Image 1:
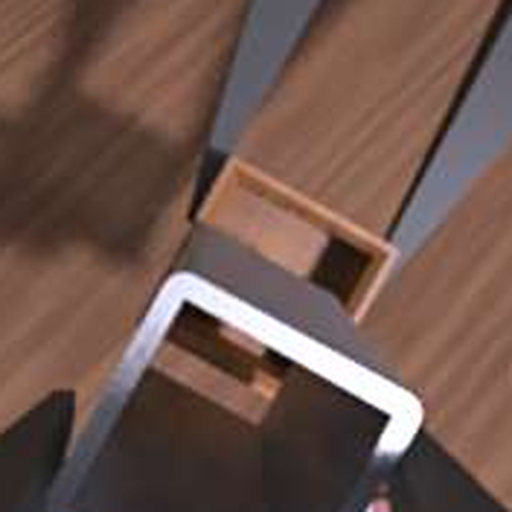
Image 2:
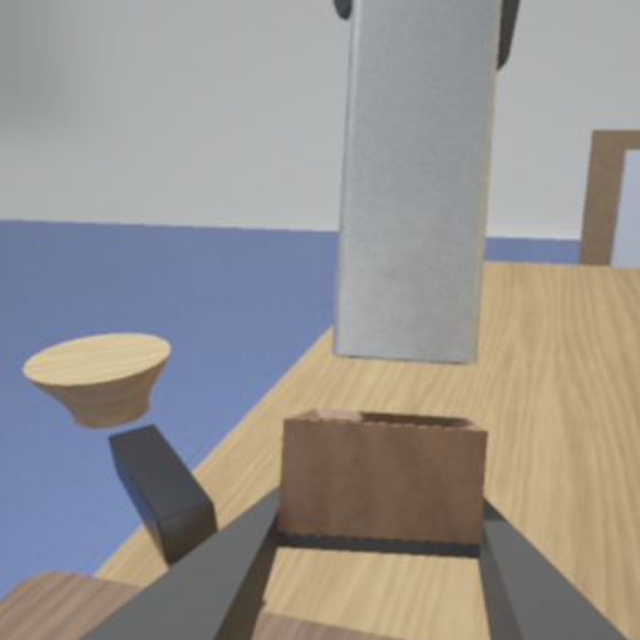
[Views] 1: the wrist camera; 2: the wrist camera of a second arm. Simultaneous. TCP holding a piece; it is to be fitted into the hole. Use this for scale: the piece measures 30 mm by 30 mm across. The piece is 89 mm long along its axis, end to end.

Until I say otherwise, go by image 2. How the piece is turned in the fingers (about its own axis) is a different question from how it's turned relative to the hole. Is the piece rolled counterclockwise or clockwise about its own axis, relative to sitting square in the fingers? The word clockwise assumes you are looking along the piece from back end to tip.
clockwise
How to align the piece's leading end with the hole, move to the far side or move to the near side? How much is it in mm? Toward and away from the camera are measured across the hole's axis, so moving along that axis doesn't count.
near side, 9.5 mm
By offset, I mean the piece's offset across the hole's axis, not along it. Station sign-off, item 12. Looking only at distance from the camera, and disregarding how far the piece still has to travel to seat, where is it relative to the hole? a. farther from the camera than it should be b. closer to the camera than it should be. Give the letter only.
a
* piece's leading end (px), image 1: [231, 332]
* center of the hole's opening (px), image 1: [268, 287]
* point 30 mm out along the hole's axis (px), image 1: [274, 307]
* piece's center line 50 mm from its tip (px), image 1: [231, 387]
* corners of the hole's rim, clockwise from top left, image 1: [238, 179], [375, 257], [298, 393], [160, 317]
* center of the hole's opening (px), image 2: [386, 417]
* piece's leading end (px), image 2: [402, 360]
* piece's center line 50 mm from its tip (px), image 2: [417, 135]
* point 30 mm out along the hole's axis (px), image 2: [395, 275]
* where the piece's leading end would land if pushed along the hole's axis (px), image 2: [399, 415]
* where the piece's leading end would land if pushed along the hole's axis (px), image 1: [231, 322]
